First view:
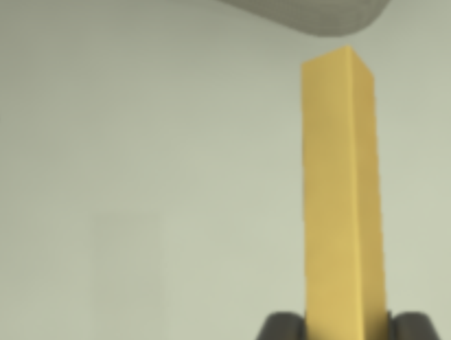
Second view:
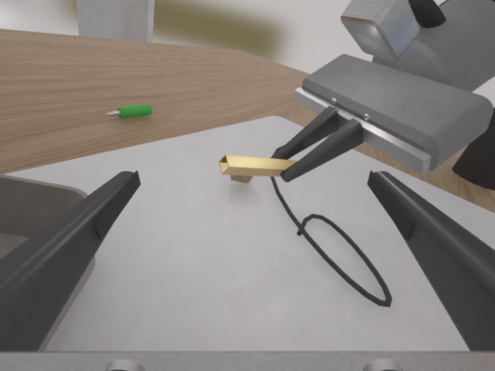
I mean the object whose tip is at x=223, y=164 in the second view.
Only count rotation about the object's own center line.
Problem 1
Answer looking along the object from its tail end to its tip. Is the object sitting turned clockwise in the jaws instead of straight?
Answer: no

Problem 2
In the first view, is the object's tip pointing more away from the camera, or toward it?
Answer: away

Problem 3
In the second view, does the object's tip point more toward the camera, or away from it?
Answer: toward

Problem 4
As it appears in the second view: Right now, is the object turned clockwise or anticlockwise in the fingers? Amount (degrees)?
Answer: clockwise, 28°
